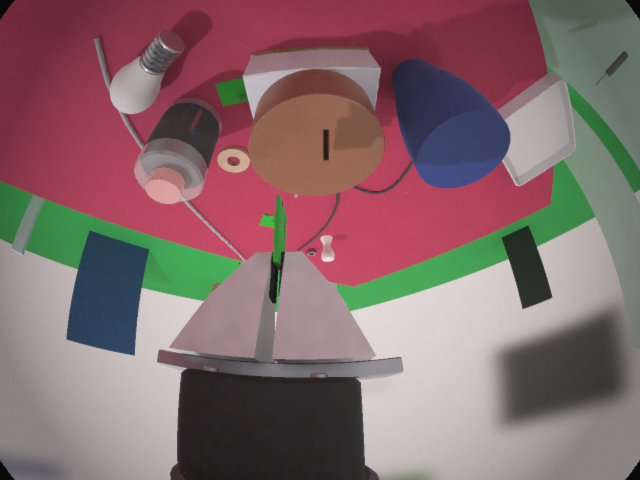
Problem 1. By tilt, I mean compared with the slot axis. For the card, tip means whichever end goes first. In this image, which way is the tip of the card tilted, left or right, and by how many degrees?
Right, 2 degrees

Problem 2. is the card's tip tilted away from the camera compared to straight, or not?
no

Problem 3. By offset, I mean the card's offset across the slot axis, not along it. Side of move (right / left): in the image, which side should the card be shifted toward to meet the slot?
Right
